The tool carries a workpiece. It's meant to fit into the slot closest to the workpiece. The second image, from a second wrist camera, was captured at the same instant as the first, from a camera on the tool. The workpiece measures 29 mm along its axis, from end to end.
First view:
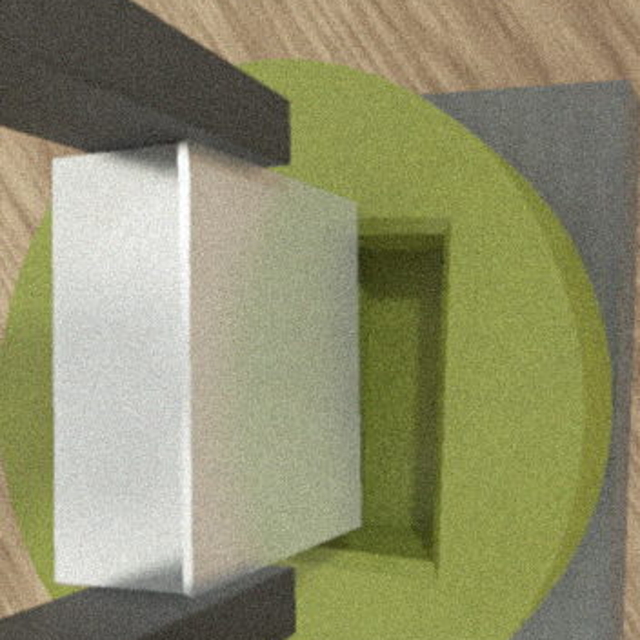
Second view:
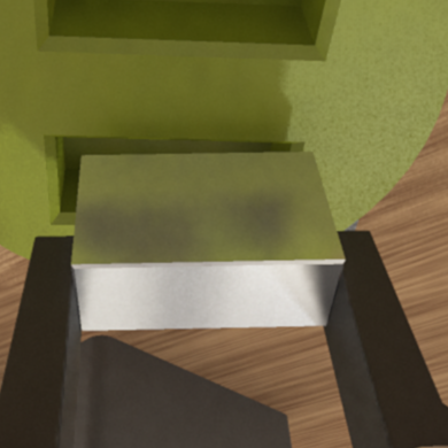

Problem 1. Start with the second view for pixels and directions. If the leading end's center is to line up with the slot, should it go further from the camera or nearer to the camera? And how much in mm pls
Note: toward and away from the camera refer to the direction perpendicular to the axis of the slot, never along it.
Further, 5.0 mm
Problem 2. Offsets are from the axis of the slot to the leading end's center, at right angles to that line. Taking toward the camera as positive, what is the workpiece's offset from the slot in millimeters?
5.0 mm
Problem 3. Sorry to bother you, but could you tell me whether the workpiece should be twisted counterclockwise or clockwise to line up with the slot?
Clockwise
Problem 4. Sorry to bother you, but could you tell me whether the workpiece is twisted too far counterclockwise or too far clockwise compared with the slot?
Counterclockwise
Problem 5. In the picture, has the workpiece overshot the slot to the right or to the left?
It has overshot to the right.
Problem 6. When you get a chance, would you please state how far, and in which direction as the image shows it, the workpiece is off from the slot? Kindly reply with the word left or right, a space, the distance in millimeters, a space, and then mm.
right 5.0 mm
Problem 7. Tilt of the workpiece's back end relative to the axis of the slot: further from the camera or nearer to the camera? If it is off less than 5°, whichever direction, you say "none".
none
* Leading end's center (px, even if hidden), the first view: [307, 364]
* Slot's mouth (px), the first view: [366, 394]
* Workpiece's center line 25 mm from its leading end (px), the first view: [148, 367]
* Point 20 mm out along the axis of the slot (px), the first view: [270, 403]
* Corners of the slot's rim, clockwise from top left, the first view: [310, 232], [438, 230], [425, 566], [299, 549]
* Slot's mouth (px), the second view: [171, 185]
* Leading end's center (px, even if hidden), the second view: [195, 185]
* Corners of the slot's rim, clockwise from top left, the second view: [54, 142], [293, 149], [275, 223], [59, 218]
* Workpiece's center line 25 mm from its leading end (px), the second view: [205, 281]
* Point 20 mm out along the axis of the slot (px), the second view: [175, 256]
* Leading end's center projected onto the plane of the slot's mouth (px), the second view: [193, 165]
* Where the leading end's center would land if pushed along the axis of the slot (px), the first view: [334, 364]
